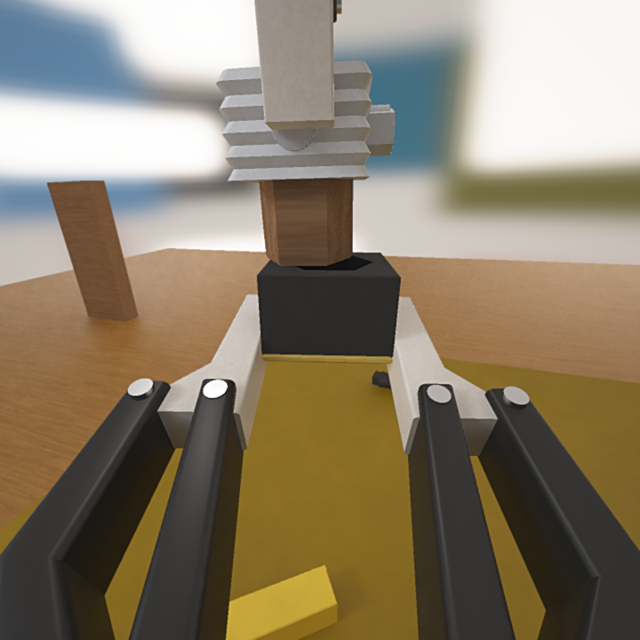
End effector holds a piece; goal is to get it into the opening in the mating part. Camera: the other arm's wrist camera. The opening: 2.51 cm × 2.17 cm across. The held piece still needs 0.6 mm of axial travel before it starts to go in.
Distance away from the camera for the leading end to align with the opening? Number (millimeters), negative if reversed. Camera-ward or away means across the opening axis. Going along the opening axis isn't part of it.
-2
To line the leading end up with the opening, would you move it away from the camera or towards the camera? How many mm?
2 mm towards
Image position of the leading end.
[308, 257]
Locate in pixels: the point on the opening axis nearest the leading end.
[328, 259]
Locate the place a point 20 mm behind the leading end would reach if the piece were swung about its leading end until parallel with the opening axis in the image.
[308, 181]
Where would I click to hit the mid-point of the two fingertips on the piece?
[307, 139]
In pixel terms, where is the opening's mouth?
[328, 261]
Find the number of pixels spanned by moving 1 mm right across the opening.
3.6
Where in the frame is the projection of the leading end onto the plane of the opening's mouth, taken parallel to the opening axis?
[308, 259]
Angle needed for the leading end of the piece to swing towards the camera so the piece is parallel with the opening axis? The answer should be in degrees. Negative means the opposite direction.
0
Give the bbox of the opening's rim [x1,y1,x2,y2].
[286, 253, 371, 270]
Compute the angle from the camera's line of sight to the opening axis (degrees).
78
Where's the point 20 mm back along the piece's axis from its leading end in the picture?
[305, 181]
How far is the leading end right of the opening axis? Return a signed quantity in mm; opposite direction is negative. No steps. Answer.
-6
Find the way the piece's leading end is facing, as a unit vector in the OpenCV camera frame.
[0.03, 0.93, 0.36]
